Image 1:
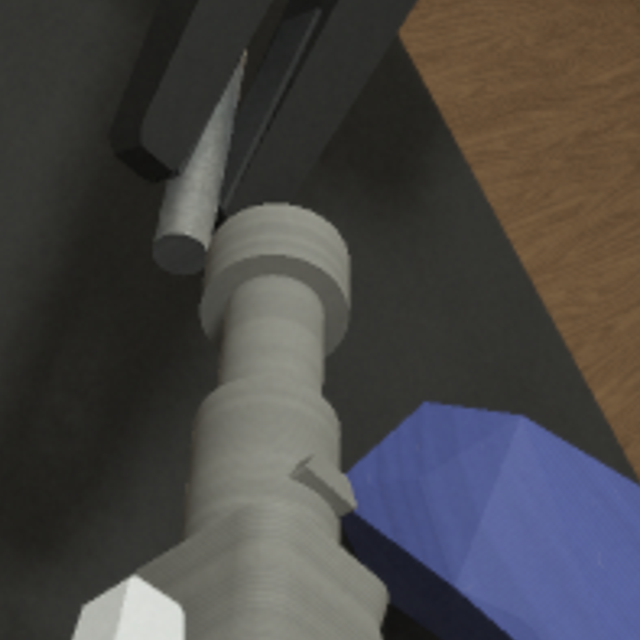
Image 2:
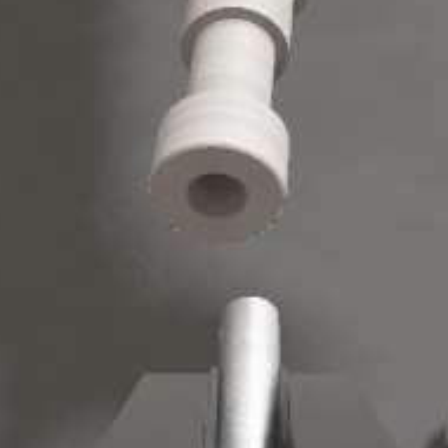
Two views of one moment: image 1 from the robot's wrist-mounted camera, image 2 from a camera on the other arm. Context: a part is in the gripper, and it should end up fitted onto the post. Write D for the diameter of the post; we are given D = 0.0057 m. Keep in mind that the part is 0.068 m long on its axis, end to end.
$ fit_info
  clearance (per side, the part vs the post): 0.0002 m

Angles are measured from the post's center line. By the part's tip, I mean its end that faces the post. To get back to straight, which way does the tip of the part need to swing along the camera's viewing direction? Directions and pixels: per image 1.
Toward the camera
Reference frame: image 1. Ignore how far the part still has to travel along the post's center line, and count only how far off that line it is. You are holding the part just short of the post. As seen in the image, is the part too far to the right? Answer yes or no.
Yes
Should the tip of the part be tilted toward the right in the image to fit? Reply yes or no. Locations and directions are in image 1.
yes
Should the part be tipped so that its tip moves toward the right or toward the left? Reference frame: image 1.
Its tip should move toward the right.
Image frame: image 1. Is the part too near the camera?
Yes
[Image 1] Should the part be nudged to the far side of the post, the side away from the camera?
Yes
